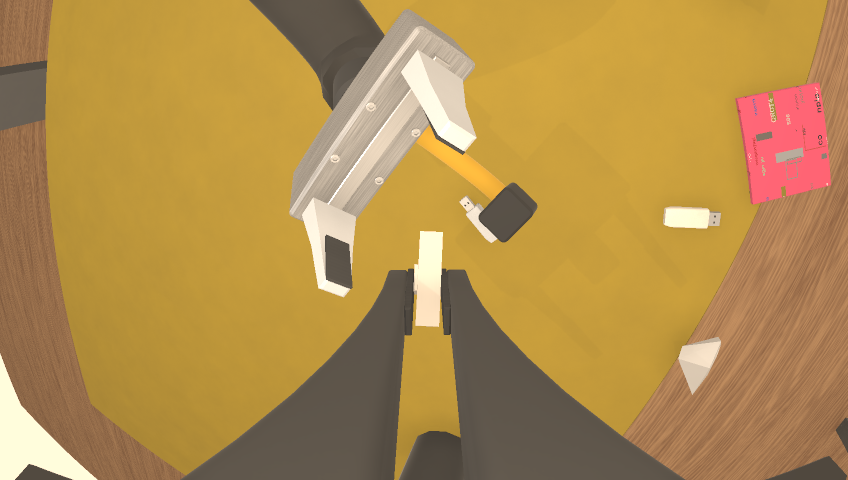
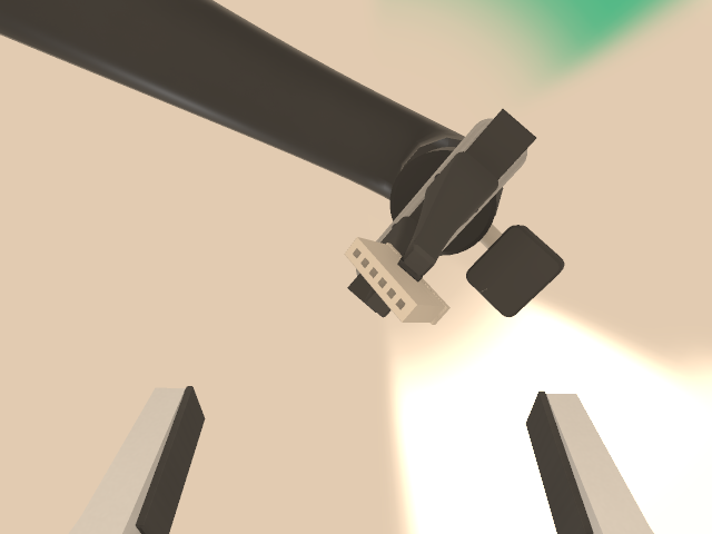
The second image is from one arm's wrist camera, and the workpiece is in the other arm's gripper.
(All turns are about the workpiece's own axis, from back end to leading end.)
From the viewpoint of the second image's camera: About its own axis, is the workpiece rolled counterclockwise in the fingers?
yes
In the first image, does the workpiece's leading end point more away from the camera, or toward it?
away
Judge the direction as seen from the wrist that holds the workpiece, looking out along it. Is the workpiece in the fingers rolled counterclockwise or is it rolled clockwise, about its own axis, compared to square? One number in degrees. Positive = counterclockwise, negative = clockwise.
-3
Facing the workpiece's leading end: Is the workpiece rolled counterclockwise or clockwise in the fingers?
counterclockwise
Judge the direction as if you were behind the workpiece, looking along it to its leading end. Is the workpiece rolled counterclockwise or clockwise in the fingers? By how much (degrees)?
3° clockwise
